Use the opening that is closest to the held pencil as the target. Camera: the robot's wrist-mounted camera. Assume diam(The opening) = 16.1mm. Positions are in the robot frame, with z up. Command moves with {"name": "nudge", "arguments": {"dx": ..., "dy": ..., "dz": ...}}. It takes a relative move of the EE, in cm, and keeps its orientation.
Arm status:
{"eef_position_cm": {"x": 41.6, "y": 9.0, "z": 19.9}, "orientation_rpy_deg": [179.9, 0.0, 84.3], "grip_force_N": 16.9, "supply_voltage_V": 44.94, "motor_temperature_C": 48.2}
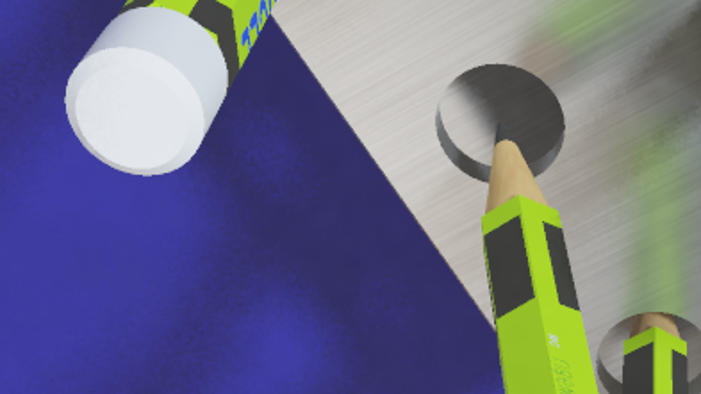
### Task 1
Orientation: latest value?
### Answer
[179.9, 0.0, 84.3]
